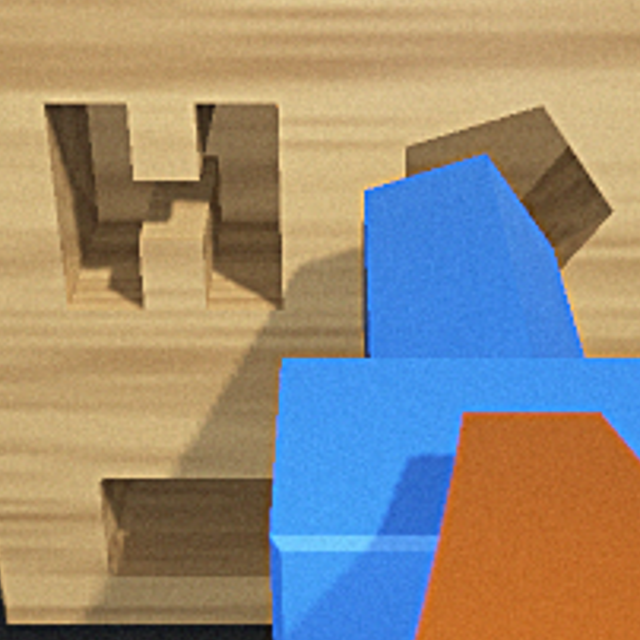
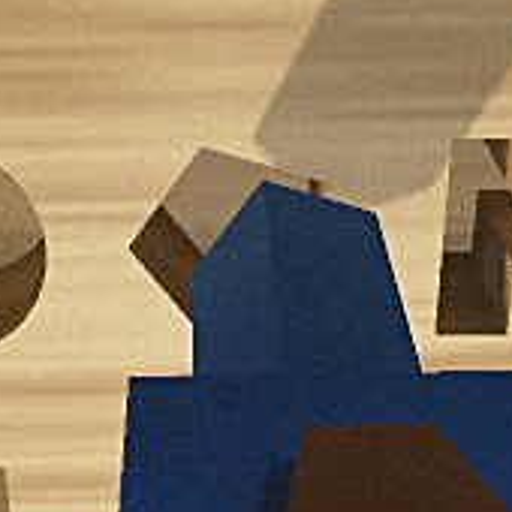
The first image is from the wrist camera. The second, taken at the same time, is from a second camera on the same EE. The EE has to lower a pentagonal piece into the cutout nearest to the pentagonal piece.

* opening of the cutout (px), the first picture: (497, 211)
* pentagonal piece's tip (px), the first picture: (448, 248)
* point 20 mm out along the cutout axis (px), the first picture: (509, 264)
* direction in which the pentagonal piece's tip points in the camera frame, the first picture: [0.00, -0.55, 0.84]
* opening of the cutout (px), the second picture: (236, 245)
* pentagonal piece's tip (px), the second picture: (292, 269)
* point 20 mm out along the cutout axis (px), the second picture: (240, 295)
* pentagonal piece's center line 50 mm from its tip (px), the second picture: (315, 424)
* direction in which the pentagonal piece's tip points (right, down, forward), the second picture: [0.00, -0.55, 0.84]
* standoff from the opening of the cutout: 1.21 cm
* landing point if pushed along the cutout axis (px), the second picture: (288, 239)
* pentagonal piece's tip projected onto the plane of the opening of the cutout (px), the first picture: (443, 216)
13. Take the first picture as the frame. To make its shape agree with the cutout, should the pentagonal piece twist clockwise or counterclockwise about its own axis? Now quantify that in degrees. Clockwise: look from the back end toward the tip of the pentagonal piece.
0.0 deg
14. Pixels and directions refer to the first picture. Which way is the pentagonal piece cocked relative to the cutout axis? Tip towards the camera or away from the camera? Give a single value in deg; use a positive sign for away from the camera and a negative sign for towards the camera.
0.4
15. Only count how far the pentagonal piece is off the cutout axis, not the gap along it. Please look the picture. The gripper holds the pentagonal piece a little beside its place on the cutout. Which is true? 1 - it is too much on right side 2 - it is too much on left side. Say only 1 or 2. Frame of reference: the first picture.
2
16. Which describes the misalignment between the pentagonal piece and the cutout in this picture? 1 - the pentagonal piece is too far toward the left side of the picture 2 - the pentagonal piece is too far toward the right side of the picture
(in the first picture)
1
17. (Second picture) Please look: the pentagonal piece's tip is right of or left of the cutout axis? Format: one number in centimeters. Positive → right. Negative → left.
0.92
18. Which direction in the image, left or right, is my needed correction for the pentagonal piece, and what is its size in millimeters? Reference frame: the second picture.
Left, 9.2 mm
